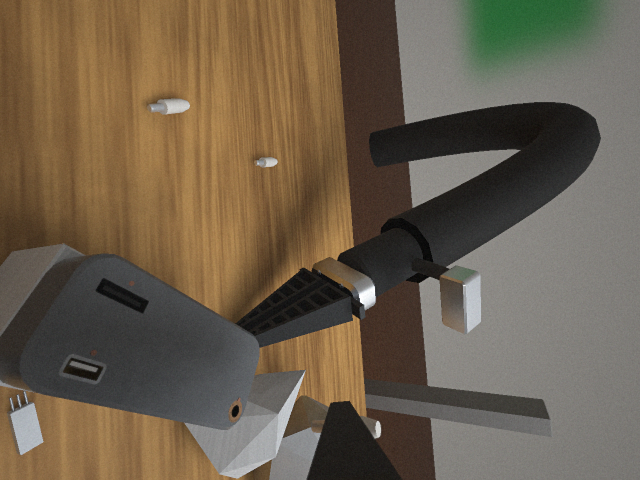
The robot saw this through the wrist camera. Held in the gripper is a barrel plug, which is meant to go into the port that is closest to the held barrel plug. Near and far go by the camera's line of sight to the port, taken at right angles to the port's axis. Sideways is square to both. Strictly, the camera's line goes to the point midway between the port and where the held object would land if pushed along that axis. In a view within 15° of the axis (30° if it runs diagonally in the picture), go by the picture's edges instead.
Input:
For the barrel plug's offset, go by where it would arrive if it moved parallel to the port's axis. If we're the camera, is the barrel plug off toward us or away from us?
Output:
away from us
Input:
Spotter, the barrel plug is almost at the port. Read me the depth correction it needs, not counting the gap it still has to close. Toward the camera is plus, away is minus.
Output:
+8.3 mm
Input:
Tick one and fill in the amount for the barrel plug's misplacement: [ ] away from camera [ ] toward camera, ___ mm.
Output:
Away from camera, 8.3 mm
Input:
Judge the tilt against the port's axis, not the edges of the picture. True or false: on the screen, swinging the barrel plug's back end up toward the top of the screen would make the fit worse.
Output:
True
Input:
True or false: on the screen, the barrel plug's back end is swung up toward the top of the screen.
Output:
True
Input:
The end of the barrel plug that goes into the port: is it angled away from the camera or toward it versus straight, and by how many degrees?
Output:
Away from the camera, 4°
